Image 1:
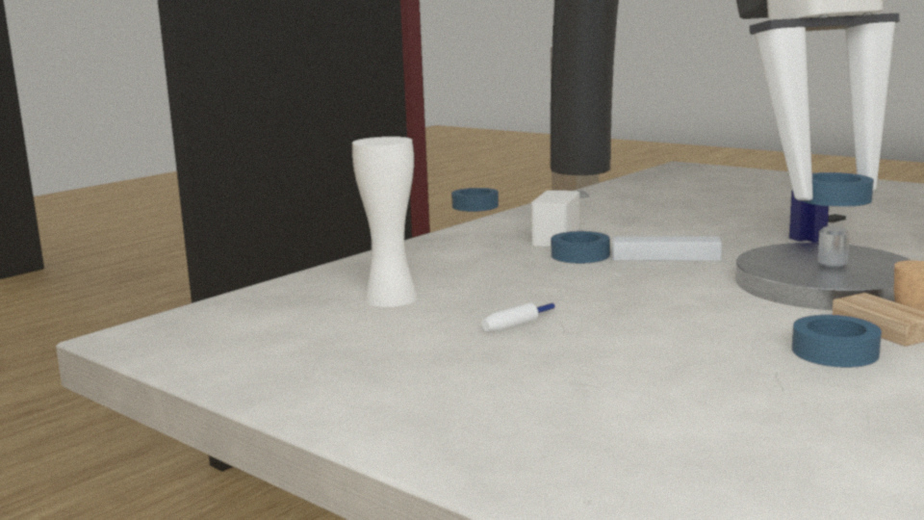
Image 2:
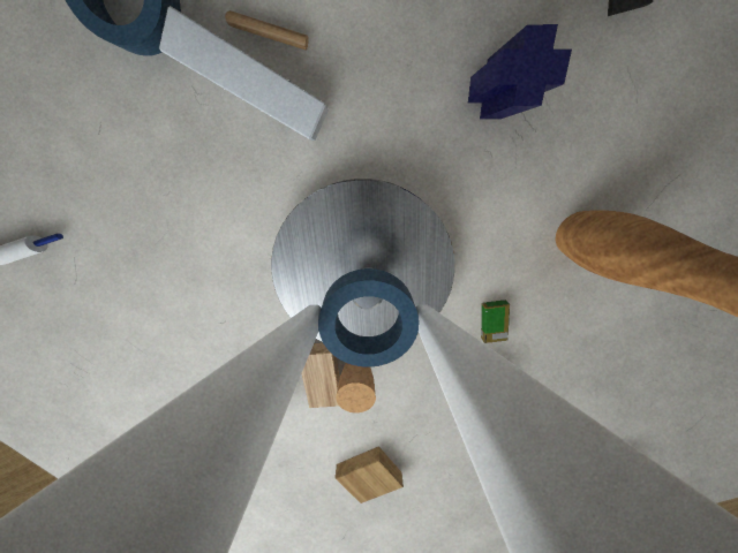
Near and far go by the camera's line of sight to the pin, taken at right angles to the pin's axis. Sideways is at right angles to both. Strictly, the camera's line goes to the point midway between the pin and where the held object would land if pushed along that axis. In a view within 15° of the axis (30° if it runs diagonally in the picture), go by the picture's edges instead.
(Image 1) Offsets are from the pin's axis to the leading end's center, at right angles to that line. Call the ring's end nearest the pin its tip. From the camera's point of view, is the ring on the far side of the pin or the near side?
The far side
